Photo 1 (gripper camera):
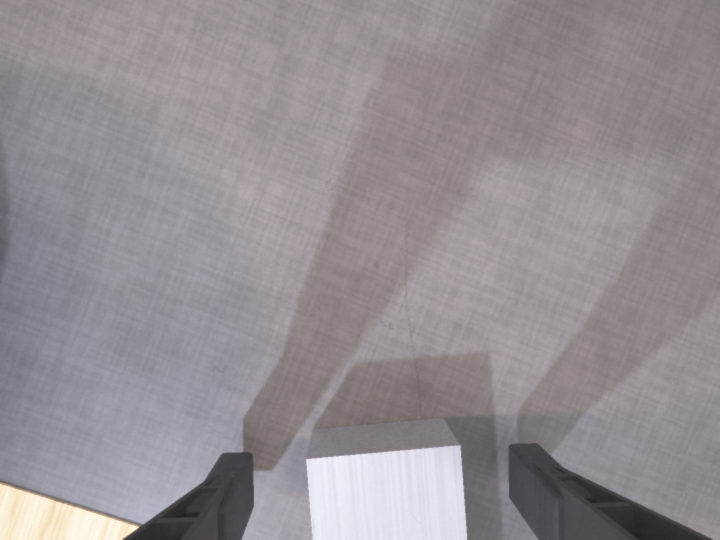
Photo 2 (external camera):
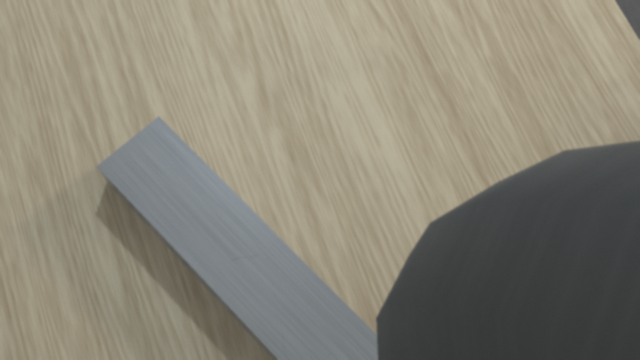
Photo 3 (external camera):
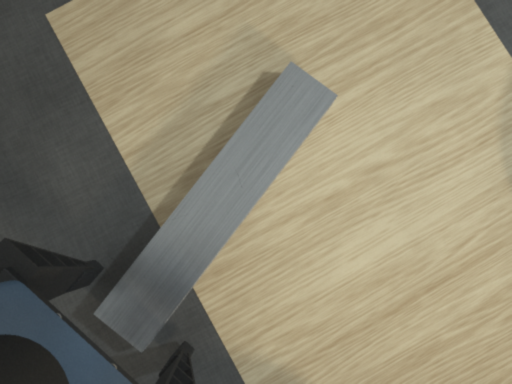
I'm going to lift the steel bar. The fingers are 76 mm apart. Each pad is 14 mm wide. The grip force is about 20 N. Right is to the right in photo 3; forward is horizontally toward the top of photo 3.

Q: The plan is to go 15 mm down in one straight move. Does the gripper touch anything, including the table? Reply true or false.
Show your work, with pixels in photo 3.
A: Path of the gripper's tip: (136, 313) to (142, 308)
Height above the table: 7 mm to -8 mm
After 8 mm, a finger hits the table at (107, 266).
Answer: true
